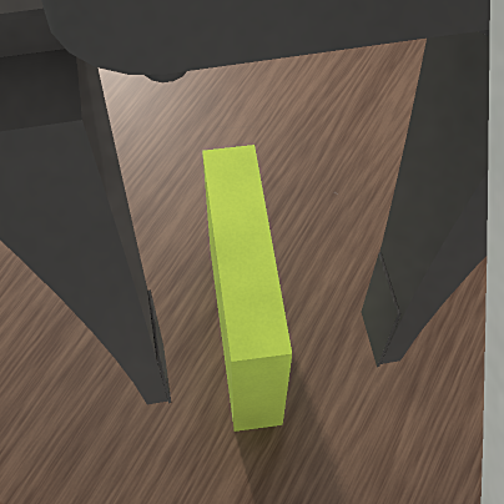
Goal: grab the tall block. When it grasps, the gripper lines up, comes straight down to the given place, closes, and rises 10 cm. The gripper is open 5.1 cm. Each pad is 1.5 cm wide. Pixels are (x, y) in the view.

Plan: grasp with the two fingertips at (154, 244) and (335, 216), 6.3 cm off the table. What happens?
The fingers miss it, and close on air.
